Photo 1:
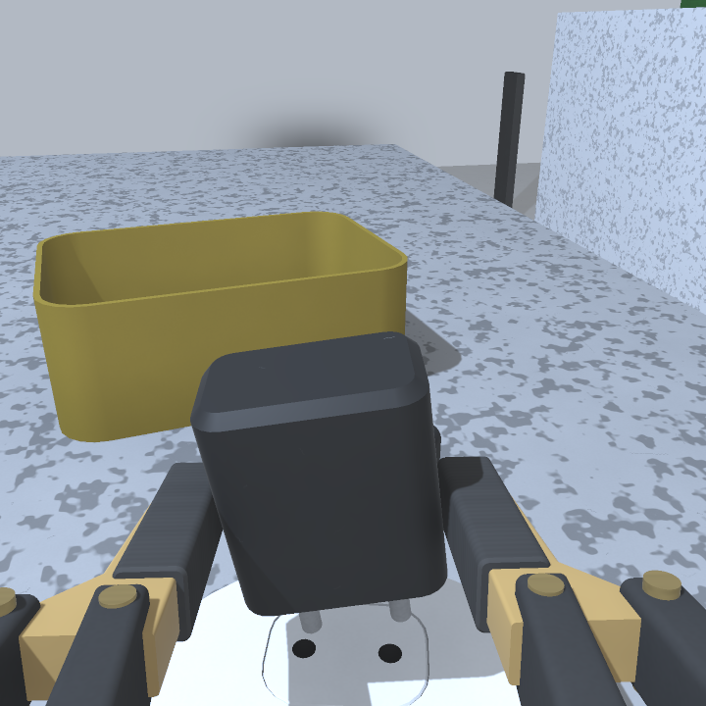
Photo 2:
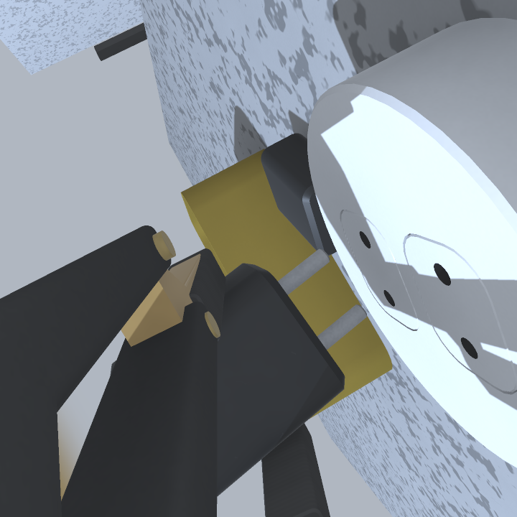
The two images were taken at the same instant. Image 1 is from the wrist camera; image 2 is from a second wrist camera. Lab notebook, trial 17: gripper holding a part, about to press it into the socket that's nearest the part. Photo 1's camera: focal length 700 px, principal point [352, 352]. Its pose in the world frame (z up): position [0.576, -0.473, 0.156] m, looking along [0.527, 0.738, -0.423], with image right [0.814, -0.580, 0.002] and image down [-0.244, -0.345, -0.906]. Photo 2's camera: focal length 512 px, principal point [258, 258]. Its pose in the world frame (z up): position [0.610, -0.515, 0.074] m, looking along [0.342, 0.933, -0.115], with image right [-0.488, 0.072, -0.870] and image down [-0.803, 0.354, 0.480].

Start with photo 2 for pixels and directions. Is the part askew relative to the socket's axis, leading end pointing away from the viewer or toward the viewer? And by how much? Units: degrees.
Away, 1°
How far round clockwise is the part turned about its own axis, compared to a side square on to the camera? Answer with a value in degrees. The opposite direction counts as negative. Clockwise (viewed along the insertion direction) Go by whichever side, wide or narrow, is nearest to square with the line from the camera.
23
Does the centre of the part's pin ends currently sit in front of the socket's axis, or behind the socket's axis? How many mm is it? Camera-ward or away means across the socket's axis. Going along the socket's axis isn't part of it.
In front, 2.1 mm
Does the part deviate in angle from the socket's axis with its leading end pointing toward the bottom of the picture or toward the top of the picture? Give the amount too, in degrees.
Up, 9°
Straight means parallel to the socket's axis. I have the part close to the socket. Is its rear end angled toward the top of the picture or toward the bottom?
Bottom
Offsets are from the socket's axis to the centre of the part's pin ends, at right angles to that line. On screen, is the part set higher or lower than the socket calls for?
higher
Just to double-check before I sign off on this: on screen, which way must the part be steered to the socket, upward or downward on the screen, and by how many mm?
Downward, 1.4 mm
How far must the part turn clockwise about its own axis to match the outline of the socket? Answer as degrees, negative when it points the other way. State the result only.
6
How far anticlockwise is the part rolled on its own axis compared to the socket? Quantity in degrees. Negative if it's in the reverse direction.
6
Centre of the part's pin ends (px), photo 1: [356, 621]
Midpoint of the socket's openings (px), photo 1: [346, 650]
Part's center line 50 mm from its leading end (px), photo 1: [319, 429]
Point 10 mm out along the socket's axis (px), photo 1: [346, 616]
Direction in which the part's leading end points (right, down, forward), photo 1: [0.14, 0.87, 0.48]
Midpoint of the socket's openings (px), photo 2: [377, 269]
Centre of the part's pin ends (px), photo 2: [344, 282]
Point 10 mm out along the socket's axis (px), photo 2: [346, 287]
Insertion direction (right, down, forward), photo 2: [0.87, -0.48, 0.12]
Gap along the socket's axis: 10.3 mm
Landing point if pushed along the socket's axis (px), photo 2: [376, 264]
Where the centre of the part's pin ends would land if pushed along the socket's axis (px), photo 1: [356, 656]
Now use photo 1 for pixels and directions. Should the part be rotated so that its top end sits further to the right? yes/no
yes
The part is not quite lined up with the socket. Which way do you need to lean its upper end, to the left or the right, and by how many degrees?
To the right, 8°
